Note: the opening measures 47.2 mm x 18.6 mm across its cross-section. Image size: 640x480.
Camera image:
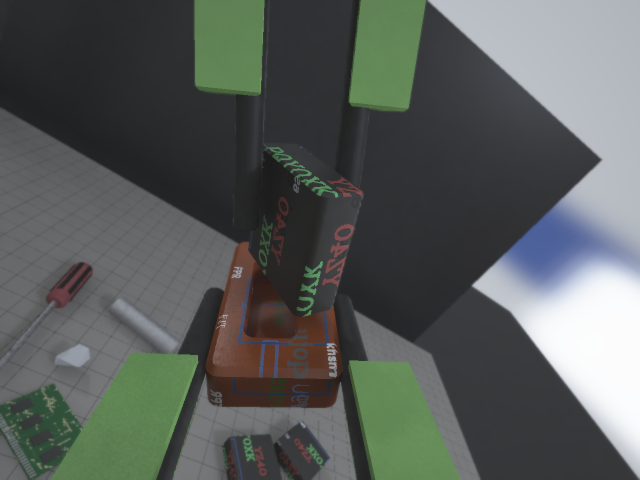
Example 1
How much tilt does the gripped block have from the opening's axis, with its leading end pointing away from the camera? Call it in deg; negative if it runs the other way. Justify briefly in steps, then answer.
Leading end at x=287, y=276
30 mm back along its center line: x=299, y=207
If it were straight, that would be at x=292, y=206
The difference has a component of 0.2 px towards the camera
At about 1.21 px/mm, that's 0.2 / 1.21 = 0.2 mm
Its rear end leans asin(0.2 / 30) = 0° that way
So: 0
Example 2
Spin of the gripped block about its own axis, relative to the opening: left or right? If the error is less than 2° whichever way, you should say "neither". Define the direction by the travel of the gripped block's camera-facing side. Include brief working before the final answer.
Across its leading end, its midline runs from x=269, y=280 to x=303, y=273
Matched to the opening, that would run from x=267, y=274 to x=305, y=279
So it's rolled about 27° right
So: Right
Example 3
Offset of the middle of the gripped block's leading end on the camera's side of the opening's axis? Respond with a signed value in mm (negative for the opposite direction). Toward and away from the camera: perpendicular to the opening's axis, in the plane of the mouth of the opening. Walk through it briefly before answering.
Leading end at x=287, y=276, opening at x=273, y=293
Gap along the axis ≈ 6.3 mm
Pushed straight in, it lands at x=286, y=289
Its miss has a component of 4.5 px away from the camera
Scale that way ≈ 1.59 px/mm
Offset = 4.5 / 1.59 = 2.8 mm
So: -2.8
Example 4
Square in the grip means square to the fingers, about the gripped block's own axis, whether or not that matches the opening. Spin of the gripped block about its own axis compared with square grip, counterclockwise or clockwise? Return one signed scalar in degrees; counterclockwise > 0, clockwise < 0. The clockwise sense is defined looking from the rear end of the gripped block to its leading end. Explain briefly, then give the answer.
Across its leading end, its midline runs from x=269, y=280 to x=303, y=273
Square in the fingers, that would run from x=267, y=274 to x=305, y=279
So it's rolled about 27° counterclockwise
So: 27
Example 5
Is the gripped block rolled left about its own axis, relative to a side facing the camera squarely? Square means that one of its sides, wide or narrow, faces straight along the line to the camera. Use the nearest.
No
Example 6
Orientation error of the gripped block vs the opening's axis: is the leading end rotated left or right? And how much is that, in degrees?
Left, 5°
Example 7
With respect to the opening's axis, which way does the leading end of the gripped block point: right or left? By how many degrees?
Left, 5°
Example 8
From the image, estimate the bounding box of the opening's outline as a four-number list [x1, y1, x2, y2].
[241, 259, 298, 339]
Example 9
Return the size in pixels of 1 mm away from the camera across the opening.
1.6
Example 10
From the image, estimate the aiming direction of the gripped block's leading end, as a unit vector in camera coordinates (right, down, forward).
[-0.19, 0.85, 0.49]
